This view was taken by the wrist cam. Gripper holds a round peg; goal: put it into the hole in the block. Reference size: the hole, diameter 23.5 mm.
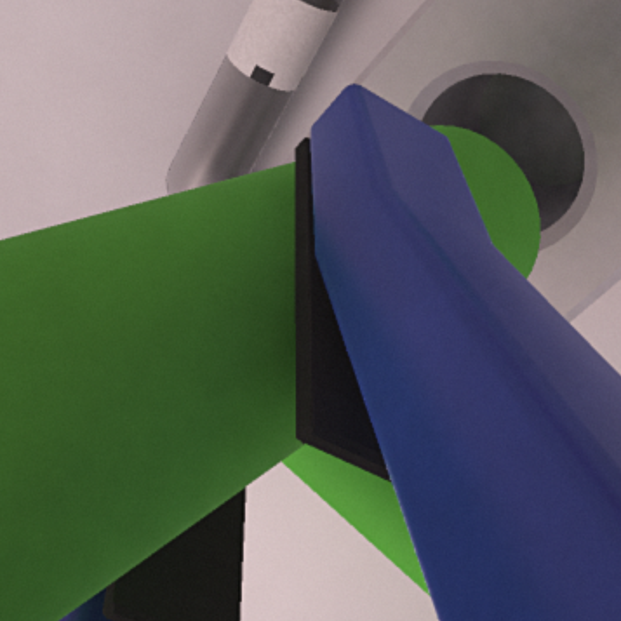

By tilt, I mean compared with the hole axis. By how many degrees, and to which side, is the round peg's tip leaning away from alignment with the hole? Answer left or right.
7.7 degrees, right
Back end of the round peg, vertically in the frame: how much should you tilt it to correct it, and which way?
2.0°, down
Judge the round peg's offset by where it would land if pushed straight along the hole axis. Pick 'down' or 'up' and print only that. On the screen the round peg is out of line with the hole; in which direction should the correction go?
up
